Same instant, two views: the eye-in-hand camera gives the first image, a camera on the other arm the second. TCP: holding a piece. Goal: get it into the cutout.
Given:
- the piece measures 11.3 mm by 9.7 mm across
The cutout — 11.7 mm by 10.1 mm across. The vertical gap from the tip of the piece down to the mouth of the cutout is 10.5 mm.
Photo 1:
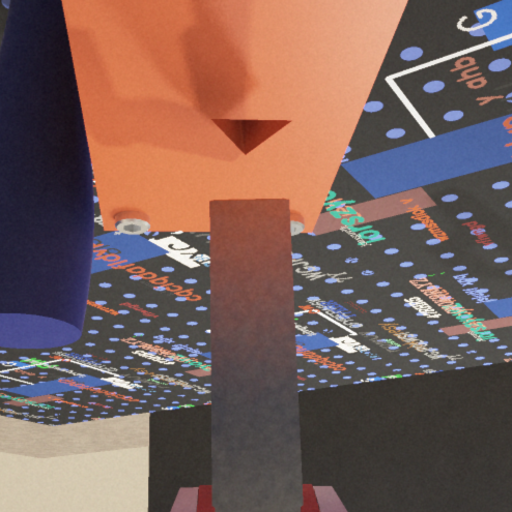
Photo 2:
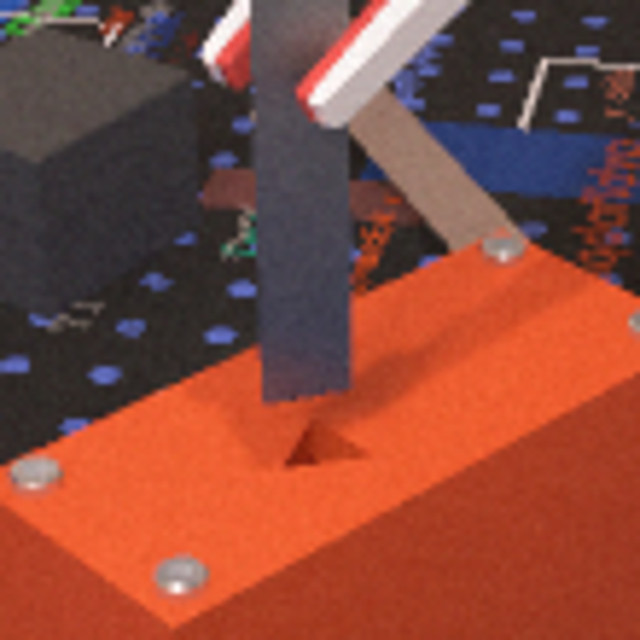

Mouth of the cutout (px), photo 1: (249, 132)
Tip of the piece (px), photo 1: (248, 207)
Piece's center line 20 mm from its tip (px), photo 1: (252, 340)
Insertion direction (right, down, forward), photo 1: [-0.01, -0.94, 0.33]
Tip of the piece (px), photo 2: (300, 386)
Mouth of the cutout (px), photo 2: (322, 447)
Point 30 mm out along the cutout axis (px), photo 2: (319, 235)
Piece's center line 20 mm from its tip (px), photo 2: (296, 241)
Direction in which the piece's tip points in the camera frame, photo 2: [0.00, 0.89, 0.45]
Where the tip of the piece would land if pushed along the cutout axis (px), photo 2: (301, 458)
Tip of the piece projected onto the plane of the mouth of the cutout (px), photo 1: (247, 144)
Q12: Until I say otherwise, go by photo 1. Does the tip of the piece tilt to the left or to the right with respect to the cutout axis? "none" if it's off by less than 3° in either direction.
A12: none
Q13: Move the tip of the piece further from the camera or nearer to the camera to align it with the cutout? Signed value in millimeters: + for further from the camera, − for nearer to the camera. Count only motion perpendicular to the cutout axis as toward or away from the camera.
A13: -3
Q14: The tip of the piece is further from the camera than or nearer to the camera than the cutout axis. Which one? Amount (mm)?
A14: 3 mm further
